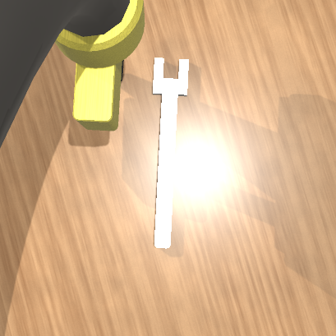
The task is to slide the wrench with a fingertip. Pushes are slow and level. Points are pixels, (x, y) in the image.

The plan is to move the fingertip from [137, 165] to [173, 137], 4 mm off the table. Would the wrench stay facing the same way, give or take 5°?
Yes
